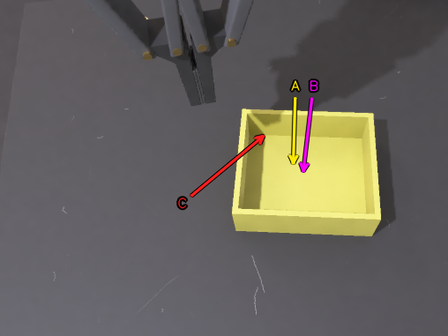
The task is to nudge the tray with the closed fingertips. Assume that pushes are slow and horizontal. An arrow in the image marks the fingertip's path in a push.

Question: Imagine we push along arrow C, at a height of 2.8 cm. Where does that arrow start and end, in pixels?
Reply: From (191, 195) to (263, 136)

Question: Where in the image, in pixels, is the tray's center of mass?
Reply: (305, 174)

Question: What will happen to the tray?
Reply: It slides, and turns clockwise by about 20° (seen from above).
